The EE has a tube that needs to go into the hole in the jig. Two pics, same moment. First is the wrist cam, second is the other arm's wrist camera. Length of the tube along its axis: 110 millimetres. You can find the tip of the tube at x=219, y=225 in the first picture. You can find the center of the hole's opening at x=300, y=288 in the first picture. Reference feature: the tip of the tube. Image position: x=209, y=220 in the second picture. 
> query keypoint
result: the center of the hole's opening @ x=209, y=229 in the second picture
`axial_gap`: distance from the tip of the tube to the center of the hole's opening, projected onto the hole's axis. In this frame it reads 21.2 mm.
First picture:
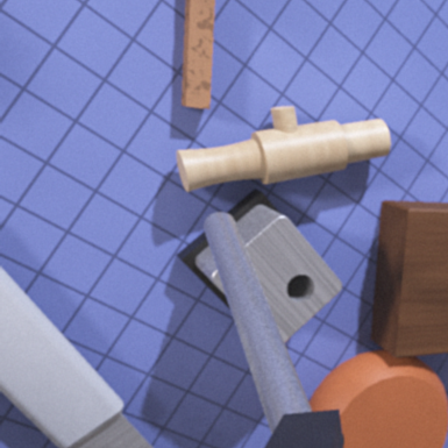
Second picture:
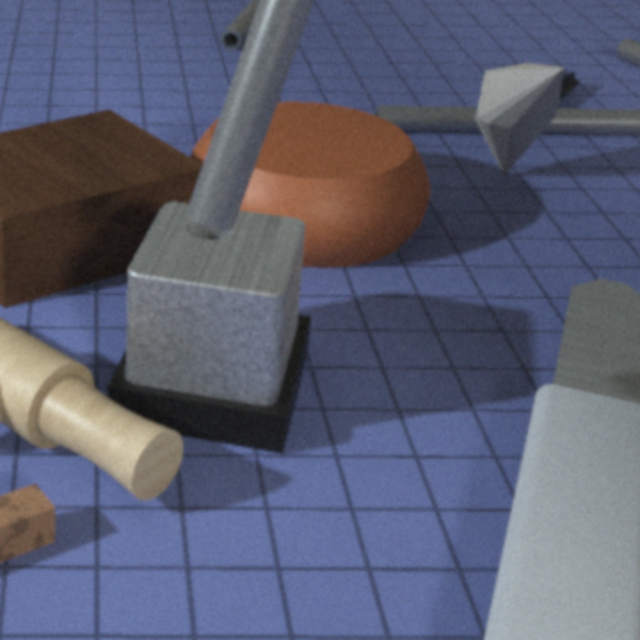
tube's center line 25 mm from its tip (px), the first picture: x=237, y=273
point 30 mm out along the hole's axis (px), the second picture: x=216, y=89
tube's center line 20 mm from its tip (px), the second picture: x=248, y=108
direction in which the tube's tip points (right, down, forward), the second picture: [-0.30, 0.92, 0.25]
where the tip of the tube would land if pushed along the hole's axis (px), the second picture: x=204, y=331
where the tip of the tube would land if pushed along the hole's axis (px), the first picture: x=202, y=213
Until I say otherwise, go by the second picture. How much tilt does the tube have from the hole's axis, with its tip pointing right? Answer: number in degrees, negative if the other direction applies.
-16
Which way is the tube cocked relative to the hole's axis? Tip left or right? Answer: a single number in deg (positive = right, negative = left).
-16
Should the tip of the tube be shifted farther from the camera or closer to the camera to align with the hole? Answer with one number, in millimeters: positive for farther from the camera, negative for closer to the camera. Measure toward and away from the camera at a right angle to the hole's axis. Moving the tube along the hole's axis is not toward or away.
+39.1
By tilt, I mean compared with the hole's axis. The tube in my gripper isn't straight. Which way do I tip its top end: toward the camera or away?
Toward the camera.
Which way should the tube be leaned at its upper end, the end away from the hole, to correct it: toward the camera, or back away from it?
Toward the camera
